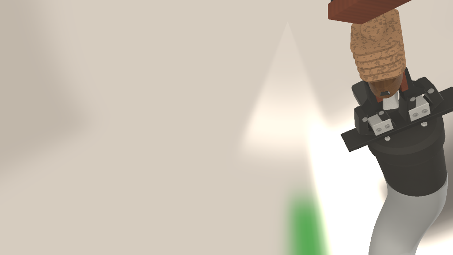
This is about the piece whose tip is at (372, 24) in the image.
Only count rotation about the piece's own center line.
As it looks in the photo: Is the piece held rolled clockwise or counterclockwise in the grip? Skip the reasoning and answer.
Clockwise
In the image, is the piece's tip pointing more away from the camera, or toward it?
Toward
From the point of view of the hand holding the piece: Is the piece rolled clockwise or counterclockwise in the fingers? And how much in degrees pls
23° counterclockwise
